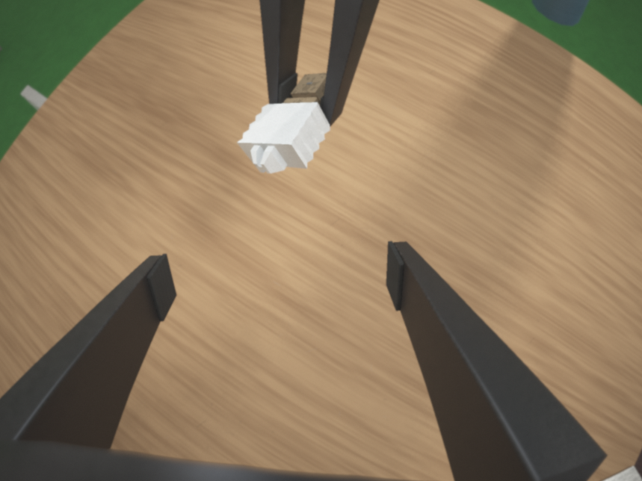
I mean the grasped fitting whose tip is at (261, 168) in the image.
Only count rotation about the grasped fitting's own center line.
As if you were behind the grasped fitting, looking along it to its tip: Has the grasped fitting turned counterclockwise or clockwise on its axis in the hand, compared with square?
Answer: Clockwise
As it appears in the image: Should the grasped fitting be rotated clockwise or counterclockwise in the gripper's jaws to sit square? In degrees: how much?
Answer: 25 degrees clockwise
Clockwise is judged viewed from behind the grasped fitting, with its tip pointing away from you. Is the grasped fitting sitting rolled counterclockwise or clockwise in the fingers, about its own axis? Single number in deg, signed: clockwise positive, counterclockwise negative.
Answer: +25
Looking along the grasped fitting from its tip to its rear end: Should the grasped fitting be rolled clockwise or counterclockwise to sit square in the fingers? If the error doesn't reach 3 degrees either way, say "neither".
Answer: Clockwise
